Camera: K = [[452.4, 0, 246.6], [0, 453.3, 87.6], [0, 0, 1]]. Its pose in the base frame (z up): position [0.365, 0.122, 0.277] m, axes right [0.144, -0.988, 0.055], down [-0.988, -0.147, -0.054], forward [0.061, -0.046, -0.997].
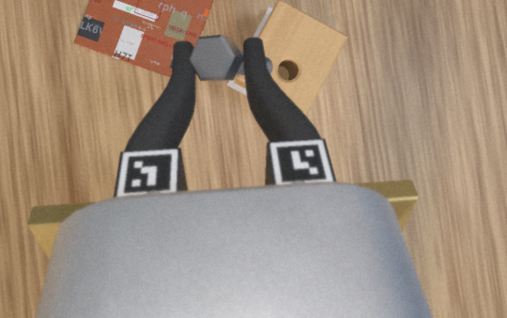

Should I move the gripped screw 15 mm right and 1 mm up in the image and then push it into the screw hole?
No. Tilt the gripped screw's back end 23 degrees right and 2 degrees up in the image, pivoting on its leading end. Then make that move, and guide it straight in.
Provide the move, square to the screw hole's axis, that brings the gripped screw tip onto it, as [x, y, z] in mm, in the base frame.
[2.6, -14.5, 0.0]
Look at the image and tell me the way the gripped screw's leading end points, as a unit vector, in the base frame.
[0.10, -0.39, -0.92]
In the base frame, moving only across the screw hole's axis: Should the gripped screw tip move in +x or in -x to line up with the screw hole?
+x
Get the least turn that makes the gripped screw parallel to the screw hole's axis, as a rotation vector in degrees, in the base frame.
[23, 6, 0]
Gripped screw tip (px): (263, 66)
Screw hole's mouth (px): (288, 69)
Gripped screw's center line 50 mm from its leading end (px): (220, 59)
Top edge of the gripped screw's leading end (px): (263, 56)
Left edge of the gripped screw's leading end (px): (253, 66)
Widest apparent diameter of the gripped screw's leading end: 20 px
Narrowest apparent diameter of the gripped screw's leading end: 19 px
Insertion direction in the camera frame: [-0.05, 0.05, 1.00]
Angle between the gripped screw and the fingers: 50 degrees
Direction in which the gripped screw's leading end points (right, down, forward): [0.35, 0.01, 0.94]
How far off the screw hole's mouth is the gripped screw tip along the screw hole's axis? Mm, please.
Can't tell exactly from nearly end-on: about 0 to 25 mm. A look from the side would settle it.
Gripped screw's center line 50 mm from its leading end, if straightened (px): (276, 52)
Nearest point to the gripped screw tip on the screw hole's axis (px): (294, 65)
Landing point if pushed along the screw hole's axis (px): (260, 70)
